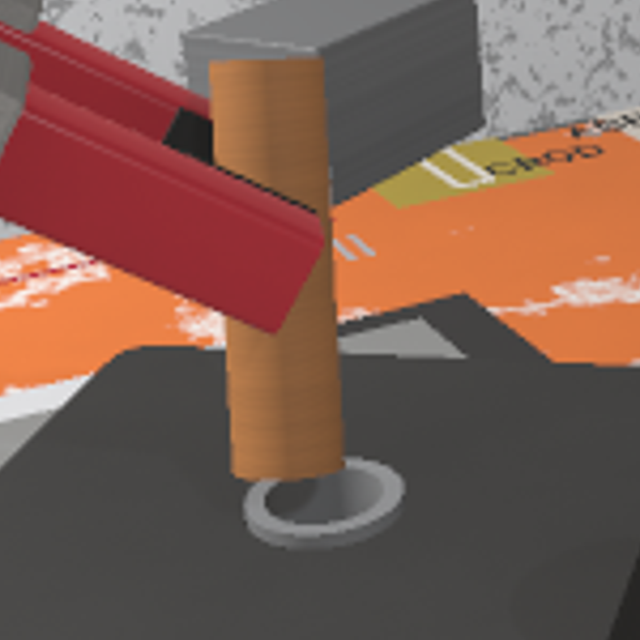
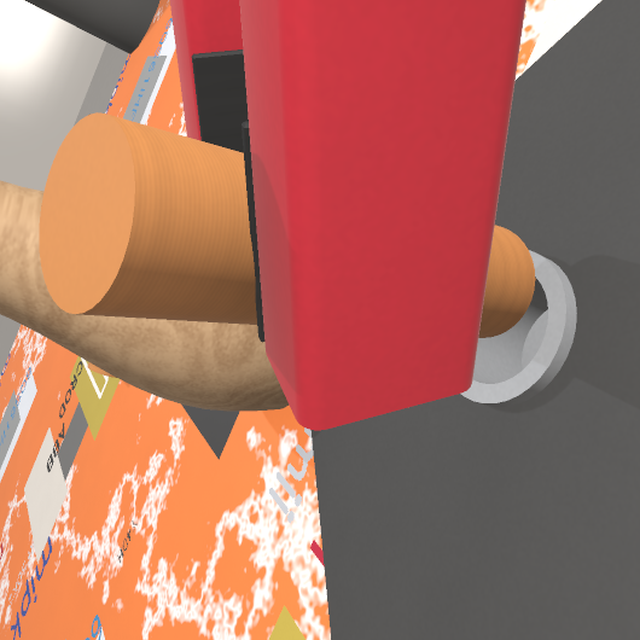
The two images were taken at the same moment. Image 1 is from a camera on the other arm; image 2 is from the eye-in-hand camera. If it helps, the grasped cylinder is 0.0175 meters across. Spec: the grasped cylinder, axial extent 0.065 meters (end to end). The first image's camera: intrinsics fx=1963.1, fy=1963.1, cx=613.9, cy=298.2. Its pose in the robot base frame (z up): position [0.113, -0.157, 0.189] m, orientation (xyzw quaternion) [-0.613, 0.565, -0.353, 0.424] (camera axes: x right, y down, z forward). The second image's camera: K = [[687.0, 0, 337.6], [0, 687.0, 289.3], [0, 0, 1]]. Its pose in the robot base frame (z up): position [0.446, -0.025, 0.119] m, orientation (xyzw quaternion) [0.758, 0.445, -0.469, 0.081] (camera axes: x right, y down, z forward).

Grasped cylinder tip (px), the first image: x=289, y=469
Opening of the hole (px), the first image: x=324, y=495
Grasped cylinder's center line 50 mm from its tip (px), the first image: x=271, y=154
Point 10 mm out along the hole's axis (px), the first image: x=317, y=439
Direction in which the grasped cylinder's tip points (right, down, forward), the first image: [0.04, 0.99, 0.11]
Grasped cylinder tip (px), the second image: x=483, y=281
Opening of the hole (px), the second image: x=497, y=324
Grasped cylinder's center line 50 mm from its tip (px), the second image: x=219, y=236
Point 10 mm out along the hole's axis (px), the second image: x=453, y=306
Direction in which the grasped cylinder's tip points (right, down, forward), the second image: [0.69, 0.08, 0.72]
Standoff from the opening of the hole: 6.4 mm
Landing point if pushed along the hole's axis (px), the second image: x=509, y=293
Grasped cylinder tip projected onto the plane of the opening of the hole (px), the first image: x=293, y=504

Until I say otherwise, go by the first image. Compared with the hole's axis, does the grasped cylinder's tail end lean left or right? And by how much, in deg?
Right, 3.7 degrees

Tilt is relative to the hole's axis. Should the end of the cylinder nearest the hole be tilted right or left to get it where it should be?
right

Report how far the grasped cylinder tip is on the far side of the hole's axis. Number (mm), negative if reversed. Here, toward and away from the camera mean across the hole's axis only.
-1.8

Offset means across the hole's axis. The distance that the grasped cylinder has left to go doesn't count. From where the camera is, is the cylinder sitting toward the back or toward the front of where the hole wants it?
front

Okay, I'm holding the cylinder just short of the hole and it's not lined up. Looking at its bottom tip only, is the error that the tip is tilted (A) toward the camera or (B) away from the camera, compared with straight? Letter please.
A

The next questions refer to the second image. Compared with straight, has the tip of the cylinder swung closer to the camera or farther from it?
farther

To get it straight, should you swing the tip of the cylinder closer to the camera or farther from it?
closer

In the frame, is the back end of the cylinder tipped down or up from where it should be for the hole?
down
